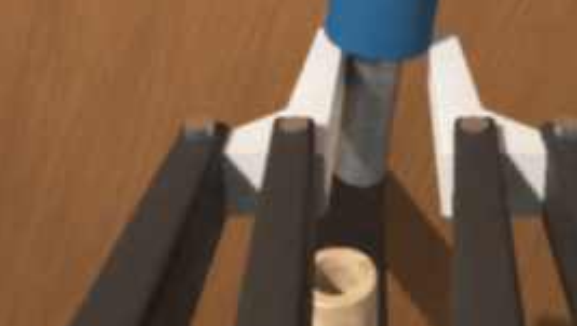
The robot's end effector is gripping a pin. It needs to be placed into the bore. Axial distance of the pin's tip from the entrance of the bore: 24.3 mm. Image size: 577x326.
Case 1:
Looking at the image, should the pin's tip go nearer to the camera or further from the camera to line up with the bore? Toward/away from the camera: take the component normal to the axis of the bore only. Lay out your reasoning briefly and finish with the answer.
Leading end at (358, 175), bore at (336, 274)
Gap along the axis ≈ 24.3 mm
Pushed straight in, it lands at (359, 263)
Its miss has a component of 10.2 px further from the camera
Scale that way ≈ 3.01 px/mm
Offset = 10.2 / 3.01 = 3.4 mm
=> Nearer
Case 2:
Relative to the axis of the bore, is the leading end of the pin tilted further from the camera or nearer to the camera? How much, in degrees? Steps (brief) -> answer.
If it were straight, the pin would be seen about 56° from end-on
It's seen about 56° from end-on
Its tail end leans 56 - 56 = 0°
=> 0°
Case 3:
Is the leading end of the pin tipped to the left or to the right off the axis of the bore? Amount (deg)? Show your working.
Leading end at (358, 175)
30 mm back along its center line: (375, 57)
If it were straight, that would be at (356, 55)
The difference has a component of 18.4 px to the right
At about 4.56 px/mm, that's 18.4 / 4.56 = 4.0 mm
Its tail end leans asin(4.0 / 30) = 8° that way, so its leading end points to the left
=> Left, 8°
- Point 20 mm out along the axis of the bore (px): (334, 201)
